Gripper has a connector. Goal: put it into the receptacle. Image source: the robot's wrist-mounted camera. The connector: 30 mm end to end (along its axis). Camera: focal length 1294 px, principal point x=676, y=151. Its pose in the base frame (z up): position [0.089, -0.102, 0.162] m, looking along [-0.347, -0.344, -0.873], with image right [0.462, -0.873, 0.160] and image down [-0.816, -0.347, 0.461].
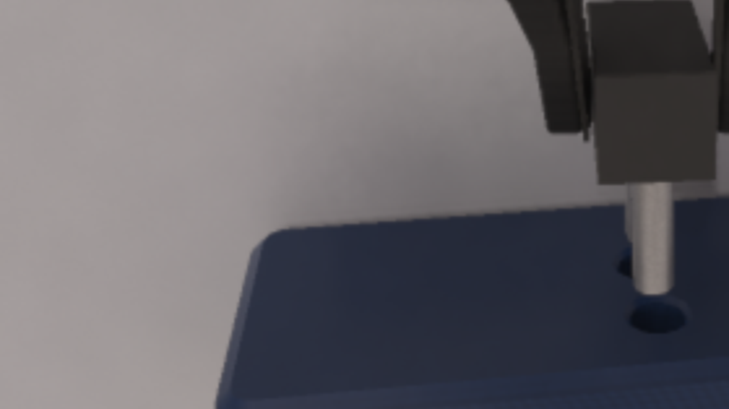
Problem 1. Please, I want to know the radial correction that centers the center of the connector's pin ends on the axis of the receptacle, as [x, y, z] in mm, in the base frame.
[0.3, -0.7, -3.8]

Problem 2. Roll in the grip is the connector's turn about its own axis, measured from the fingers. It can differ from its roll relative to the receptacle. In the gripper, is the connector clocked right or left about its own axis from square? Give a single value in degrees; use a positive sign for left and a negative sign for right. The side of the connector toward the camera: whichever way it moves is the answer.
-6

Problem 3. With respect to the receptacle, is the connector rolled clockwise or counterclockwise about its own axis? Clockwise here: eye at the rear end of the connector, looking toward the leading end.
Clockwise

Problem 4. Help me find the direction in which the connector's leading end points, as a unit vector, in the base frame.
[-0.89, -0.46, 0.05]

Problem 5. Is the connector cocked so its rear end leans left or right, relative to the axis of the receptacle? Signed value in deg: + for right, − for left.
0

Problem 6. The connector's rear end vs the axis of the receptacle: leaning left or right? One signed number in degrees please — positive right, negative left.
0

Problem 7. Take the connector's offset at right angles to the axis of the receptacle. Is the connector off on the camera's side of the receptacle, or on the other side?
the camera's side

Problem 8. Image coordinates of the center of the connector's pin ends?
x=649, y=259

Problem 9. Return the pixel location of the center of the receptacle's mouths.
x=650, y=287

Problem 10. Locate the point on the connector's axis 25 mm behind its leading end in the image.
x=647, y=71

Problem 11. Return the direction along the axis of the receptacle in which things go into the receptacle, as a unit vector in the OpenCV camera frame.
[-0.01, 0.88, 0.47]

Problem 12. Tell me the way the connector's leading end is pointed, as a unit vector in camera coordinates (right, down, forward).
[0.00, 0.91, 0.42]

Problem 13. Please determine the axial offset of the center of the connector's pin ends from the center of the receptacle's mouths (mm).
6.7 mm

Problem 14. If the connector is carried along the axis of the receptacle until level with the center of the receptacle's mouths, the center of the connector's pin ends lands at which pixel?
x=649, y=304

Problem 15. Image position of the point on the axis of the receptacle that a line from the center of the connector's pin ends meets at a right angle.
x=650, y=242
